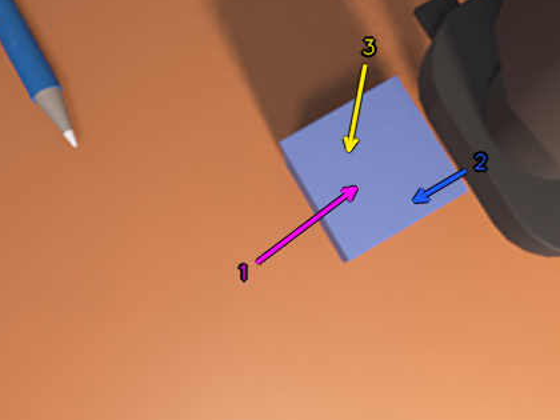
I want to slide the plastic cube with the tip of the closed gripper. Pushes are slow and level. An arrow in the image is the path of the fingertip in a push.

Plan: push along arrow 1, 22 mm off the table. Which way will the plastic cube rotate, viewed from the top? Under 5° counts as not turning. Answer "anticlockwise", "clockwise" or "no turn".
no turn
